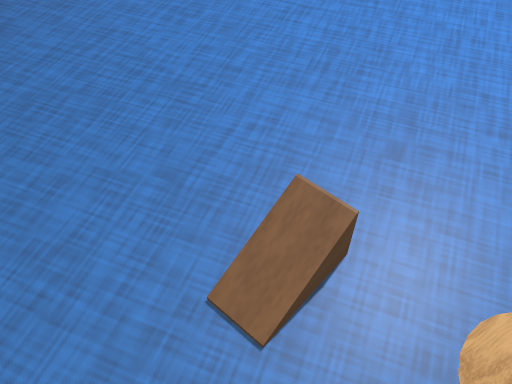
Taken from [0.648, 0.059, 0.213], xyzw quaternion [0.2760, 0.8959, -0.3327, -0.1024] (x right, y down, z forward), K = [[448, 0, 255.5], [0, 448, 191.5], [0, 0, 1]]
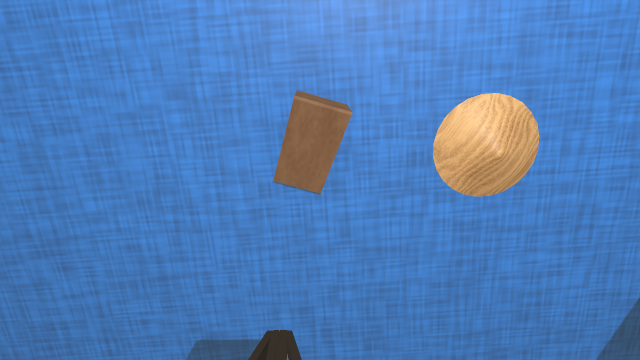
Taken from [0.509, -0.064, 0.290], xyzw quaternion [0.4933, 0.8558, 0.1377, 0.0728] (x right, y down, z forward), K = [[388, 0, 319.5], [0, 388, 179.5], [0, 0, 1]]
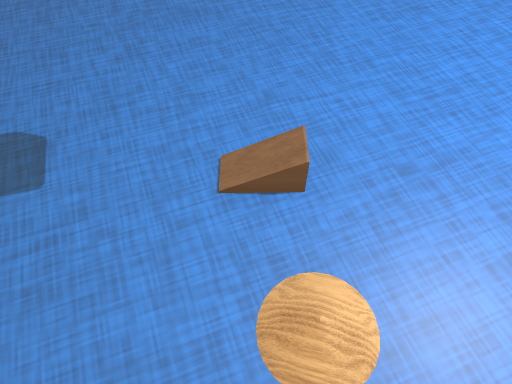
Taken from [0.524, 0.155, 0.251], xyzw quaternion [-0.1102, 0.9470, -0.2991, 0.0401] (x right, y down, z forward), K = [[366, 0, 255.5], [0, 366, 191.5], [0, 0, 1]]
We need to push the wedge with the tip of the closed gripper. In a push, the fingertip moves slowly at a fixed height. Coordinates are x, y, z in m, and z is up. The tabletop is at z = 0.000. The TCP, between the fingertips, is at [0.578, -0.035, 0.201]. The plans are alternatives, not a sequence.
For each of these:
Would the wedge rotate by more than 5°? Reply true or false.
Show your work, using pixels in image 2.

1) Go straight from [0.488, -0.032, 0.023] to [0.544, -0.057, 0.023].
Center of mass: [313, 134]
Path: [373, 50] to [298, 106]
Looking along the push, its line passes 0.023 m right of the center of mass.
Pushing on the right turns it counterclockwise.
Answer: true

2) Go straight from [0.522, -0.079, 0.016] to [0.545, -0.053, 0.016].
Center of mass: [313, 134]
Path: [286, 60] to [303, 108]
Looking along the push, its line passes 0.001 m right of the center of mass.
That leaves almost no lever to turn it.
Answer: false
